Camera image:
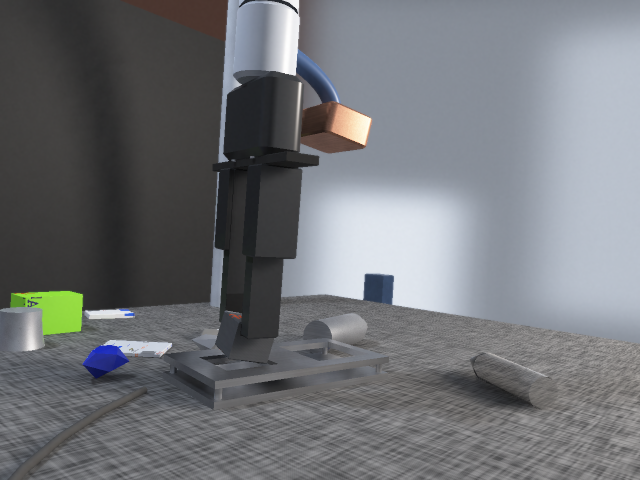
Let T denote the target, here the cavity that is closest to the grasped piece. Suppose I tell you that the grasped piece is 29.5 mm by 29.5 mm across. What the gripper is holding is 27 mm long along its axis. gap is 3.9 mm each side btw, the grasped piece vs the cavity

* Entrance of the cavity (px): (238, 360)
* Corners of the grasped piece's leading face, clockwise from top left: (216, 345), (250, 350), (265, 363), (229, 359)
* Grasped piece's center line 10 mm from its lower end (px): (244, 341)
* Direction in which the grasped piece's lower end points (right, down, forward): [-0.28, 0.96, 0.03]
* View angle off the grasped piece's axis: 75°
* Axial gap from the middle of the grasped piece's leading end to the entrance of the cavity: 4.5 mm
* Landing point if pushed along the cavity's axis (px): (239, 360)
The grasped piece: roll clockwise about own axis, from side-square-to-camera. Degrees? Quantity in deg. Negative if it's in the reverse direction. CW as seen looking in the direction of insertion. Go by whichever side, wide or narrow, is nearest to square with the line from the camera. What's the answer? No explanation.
-26
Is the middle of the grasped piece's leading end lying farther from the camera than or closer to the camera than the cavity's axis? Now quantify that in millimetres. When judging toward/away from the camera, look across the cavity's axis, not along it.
Hard to tell from this view: somewhere between 8.0 mm closer and 5.0 mm farther. I'd look again from closer, or from another side.
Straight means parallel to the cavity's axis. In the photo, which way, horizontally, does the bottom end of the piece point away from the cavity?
Left
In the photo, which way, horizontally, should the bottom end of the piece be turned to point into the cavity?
Right
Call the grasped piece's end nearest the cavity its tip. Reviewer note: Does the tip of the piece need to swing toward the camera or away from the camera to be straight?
The tip needs to swing 3° toward the camera.
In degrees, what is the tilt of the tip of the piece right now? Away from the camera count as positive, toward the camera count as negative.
+3°
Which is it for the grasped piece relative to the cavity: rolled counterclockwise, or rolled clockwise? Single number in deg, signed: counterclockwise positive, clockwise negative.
-8
